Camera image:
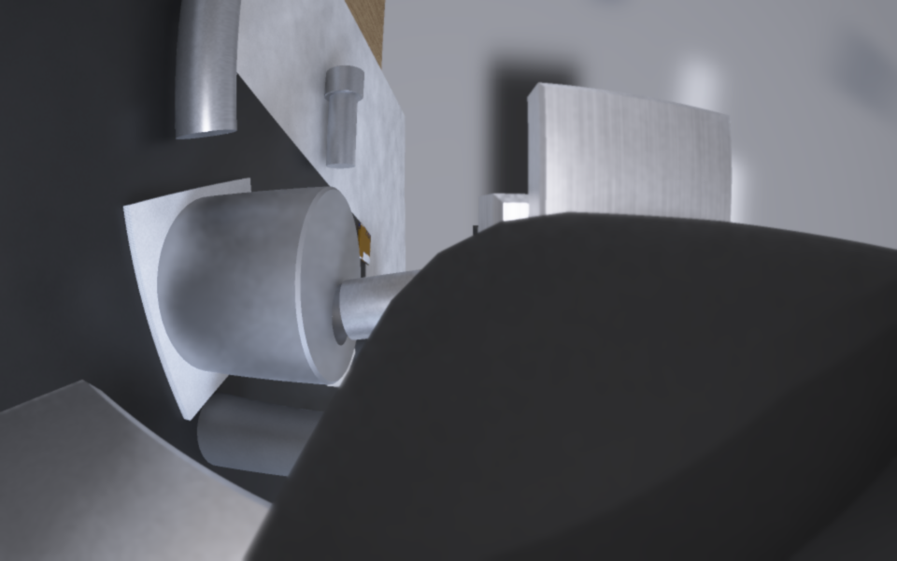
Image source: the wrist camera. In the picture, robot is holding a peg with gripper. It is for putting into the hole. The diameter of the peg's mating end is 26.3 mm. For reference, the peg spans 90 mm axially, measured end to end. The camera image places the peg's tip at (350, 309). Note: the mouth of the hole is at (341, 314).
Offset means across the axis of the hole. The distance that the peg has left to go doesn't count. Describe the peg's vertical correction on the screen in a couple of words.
Move it down
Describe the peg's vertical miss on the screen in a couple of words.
Too far up
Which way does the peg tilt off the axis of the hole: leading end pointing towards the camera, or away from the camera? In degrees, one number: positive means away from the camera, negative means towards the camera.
3
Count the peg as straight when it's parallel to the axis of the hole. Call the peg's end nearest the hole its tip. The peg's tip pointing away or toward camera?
away
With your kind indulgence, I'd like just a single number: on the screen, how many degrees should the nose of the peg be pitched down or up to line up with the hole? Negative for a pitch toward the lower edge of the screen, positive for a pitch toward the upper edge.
+8°
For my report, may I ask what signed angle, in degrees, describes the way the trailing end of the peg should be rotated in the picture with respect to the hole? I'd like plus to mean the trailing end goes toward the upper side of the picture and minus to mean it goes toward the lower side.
-8°
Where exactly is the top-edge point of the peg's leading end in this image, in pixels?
(346, 280)
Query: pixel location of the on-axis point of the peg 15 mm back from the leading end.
(383, 305)
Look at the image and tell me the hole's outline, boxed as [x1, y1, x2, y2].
[331, 284, 349, 345]
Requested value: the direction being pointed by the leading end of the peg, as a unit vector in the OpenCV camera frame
[-0.99, 0.14, 0.03]
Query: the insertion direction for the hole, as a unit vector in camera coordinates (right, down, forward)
[-1.00, 0.00, 0.00]
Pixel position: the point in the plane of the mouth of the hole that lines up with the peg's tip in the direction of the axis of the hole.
(342, 309)
